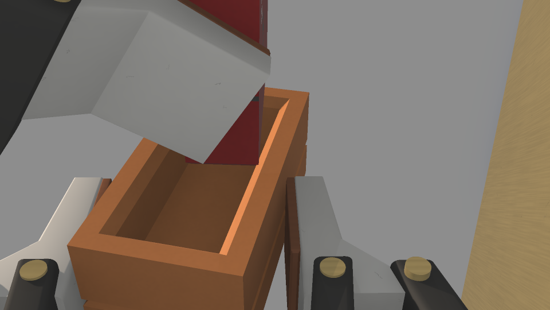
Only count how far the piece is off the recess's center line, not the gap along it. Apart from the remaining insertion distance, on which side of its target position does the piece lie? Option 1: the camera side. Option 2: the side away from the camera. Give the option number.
2
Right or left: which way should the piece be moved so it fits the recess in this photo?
left
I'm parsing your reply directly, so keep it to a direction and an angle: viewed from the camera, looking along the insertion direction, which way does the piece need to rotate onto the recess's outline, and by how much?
clockwise 11.4°
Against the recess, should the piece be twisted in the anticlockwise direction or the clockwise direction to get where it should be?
clockwise
